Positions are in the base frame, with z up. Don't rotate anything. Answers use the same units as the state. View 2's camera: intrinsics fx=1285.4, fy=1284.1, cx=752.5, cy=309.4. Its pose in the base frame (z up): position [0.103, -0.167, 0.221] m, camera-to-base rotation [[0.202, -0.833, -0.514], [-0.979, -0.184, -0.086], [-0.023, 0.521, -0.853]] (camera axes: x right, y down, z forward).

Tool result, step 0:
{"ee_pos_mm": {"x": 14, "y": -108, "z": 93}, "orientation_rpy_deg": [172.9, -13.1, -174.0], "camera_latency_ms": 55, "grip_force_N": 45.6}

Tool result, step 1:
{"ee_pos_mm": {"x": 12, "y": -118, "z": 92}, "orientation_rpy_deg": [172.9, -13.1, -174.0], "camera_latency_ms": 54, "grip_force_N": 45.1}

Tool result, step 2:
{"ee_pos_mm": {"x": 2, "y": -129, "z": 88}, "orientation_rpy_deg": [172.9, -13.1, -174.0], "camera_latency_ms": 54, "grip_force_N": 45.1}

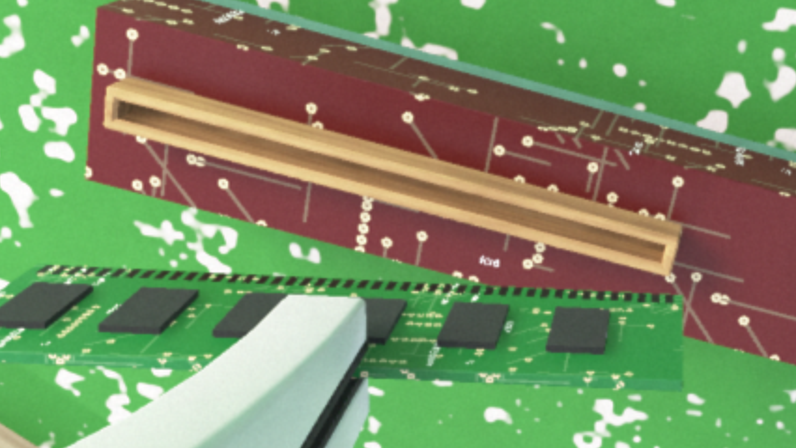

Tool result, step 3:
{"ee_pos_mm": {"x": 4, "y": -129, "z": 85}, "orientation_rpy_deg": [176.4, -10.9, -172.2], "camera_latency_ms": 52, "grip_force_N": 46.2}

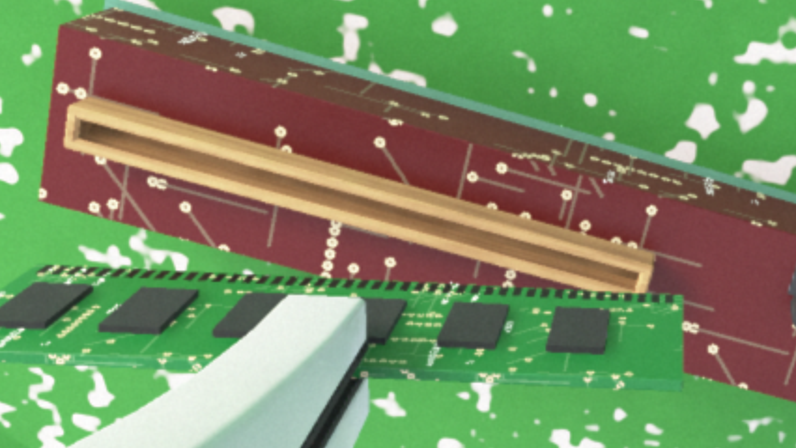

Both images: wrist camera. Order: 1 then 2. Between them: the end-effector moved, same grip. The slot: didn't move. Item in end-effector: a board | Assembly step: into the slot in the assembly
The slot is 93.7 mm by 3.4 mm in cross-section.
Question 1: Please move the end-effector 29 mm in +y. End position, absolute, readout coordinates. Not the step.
{"x": 4, "y": -100, "z": 85}
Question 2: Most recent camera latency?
52 ms
